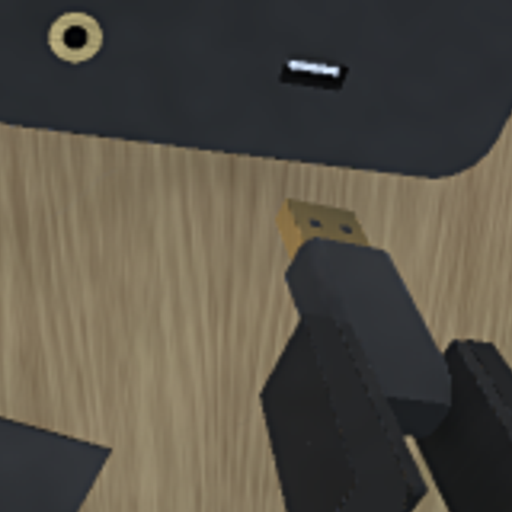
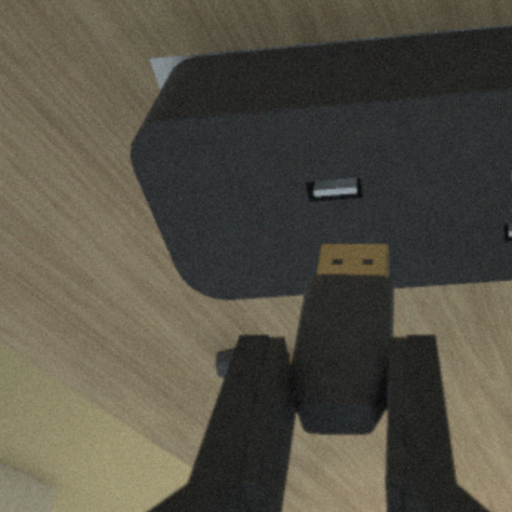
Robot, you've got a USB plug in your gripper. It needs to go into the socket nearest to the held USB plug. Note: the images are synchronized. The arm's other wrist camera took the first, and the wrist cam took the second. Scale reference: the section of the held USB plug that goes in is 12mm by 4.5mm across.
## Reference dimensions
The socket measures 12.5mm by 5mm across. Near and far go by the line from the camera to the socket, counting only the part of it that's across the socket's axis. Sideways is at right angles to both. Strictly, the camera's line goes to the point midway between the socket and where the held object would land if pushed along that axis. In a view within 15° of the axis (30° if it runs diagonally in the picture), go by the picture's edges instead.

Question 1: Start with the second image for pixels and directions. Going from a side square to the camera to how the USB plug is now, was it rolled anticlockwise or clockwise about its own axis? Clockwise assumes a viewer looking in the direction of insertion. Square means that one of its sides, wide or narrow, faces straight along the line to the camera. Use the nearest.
Anticlockwise
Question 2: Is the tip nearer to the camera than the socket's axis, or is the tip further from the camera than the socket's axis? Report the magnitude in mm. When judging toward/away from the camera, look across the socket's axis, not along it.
9.2 mm nearer
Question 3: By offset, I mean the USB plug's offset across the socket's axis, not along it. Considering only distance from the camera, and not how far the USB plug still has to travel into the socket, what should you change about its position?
Move it farther from the camera
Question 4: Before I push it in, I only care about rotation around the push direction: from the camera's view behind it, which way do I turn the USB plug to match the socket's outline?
Counterclockwise
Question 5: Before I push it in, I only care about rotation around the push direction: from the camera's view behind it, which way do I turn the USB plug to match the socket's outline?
Counterclockwise
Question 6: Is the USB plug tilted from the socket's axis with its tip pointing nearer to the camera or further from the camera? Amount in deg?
1° further
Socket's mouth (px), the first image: (313, 74)
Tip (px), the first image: (313, 215)
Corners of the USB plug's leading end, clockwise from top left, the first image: (285, 196), (353, 210), (341, 232), (273, 219)
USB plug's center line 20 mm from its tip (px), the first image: (353, 302)
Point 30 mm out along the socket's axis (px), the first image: (366, 163)
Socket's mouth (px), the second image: (334, 190)
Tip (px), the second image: (355, 254)
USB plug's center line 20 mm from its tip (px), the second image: (347, 325)
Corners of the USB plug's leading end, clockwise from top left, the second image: (321, 243), (388, 243), (388, 264), (323, 264)
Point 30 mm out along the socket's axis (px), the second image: (322, 272)
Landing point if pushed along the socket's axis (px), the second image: (365, 156)
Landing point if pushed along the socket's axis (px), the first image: (261, 103)
